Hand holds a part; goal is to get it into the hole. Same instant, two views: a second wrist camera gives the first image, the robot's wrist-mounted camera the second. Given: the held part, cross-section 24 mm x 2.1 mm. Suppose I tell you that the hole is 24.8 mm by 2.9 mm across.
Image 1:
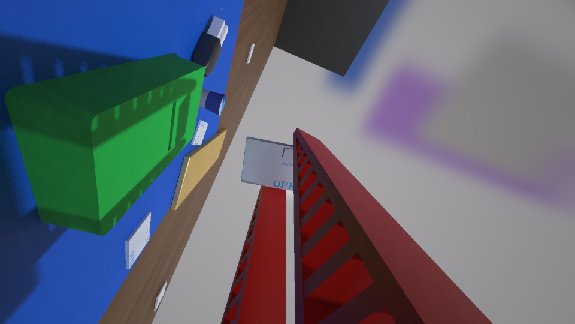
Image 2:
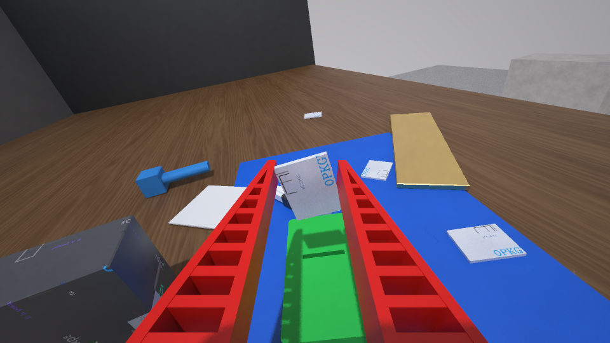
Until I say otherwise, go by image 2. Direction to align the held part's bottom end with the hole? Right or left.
Left

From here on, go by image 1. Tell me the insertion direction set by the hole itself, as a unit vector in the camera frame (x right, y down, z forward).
[-0.93, -0.32, -0.18]

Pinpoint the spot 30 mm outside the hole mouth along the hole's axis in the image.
(237, 149)

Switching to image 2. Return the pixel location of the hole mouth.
(323, 254)

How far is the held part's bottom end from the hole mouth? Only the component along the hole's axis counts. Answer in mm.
34.5 mm

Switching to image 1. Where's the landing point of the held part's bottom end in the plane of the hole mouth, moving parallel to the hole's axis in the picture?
(167, 135)

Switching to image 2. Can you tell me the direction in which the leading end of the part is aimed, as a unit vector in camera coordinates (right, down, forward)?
[0.31, 0.82, 0.48]

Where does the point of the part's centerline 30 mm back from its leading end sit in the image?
(300, 163)

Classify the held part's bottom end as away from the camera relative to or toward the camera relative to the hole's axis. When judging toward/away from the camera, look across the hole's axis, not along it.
Toward

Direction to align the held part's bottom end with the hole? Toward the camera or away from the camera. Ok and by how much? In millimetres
Away, 4.0 mm

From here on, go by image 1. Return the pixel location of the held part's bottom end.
(243, 160)

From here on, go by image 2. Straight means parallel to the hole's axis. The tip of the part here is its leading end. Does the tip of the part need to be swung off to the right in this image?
No.

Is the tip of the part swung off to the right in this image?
Yes.

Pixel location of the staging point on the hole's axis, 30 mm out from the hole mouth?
(316, 216)

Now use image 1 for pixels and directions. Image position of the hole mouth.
(171, 127)

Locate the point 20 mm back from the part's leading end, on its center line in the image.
(285, 167)

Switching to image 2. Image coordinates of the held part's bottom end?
(320, 213)

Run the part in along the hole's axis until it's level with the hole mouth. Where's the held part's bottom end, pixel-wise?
(328, 259)

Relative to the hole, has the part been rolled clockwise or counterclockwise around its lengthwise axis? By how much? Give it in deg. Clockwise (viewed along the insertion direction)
Clockwise, 1 degree

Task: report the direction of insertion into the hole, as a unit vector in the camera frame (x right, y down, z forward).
[0.16, 0.85, 0.50]
